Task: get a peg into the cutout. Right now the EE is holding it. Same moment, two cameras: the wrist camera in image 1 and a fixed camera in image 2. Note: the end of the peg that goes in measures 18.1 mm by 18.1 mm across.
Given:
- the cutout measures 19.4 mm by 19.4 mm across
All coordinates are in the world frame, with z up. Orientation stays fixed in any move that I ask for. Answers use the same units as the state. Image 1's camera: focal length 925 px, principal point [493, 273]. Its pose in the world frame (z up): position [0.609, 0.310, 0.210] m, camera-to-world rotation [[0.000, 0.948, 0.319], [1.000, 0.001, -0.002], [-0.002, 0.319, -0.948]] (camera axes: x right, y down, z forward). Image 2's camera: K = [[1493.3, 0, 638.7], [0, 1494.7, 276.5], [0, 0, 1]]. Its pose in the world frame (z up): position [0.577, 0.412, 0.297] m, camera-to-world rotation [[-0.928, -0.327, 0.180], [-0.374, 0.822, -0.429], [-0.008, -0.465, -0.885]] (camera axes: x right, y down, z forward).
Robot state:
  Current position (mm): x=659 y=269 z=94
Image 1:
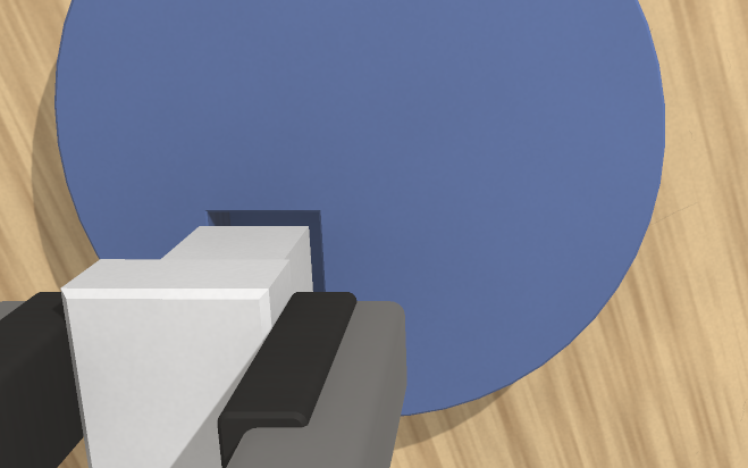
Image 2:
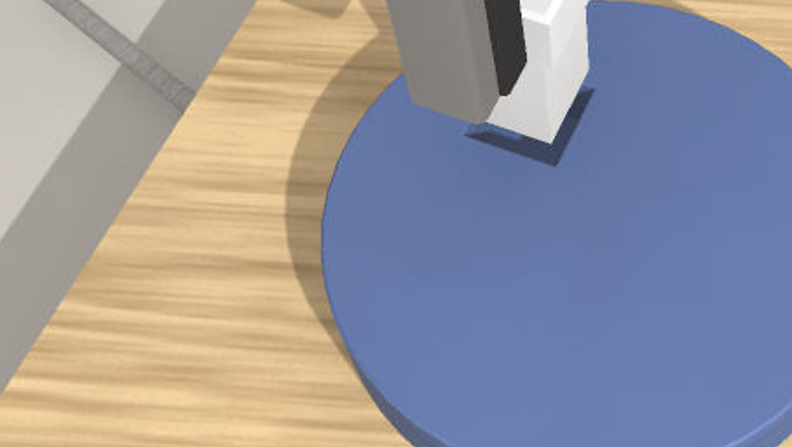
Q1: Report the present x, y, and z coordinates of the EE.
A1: x=659 y=269 z=94
